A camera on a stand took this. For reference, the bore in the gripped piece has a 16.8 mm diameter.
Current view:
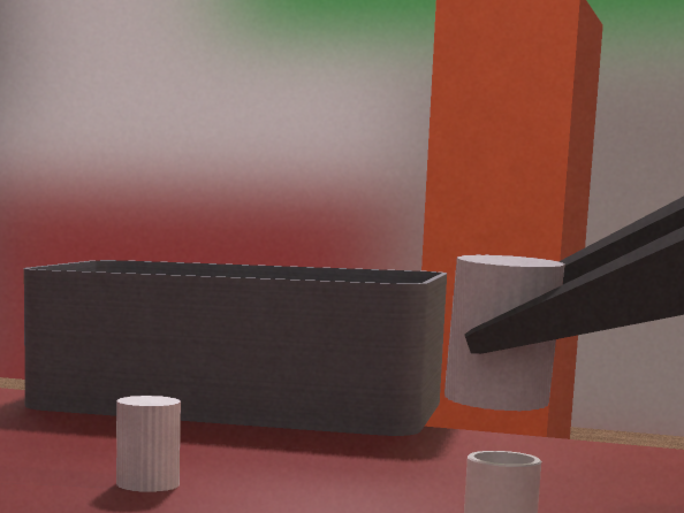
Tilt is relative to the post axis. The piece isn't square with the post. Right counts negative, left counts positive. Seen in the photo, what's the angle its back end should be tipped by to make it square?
2°
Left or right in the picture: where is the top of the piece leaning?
Right
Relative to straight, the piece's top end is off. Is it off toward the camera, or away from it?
toward
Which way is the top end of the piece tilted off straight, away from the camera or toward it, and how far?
Toward the camera, 3 degrees
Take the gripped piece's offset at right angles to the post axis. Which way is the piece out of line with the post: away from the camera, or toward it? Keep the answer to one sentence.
It is out of line away from the camera.
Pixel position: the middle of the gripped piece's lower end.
(496, 399)
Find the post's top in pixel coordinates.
(504, 457)
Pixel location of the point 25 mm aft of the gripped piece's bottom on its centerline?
(508, 279)
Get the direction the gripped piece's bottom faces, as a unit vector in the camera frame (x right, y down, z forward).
[-0.04, 0.97, 0.25]
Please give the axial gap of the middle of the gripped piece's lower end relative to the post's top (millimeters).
11.9 mm
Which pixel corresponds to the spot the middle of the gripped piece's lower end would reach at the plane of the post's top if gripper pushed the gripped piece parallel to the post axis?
(492, 455)
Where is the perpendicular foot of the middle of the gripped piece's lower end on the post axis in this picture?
(508, 401)
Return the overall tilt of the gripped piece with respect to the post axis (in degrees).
4°
